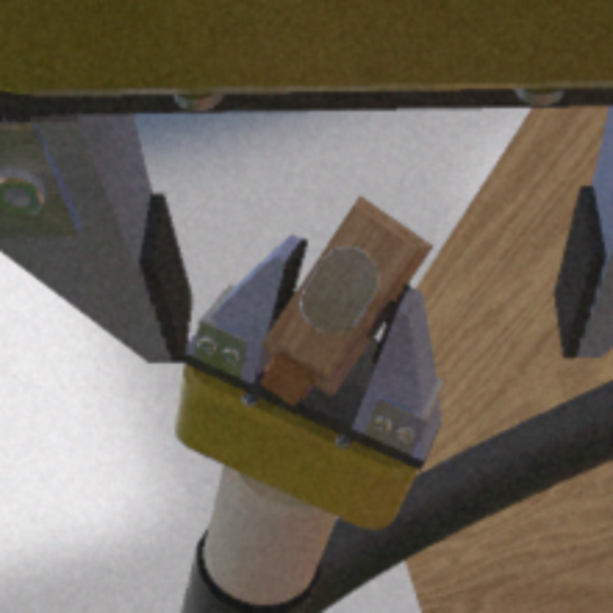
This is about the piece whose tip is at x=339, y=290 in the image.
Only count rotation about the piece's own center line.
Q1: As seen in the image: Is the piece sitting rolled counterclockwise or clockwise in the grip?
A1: clockwise
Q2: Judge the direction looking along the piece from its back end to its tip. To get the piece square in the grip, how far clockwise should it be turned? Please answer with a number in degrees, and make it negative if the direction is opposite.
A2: +10
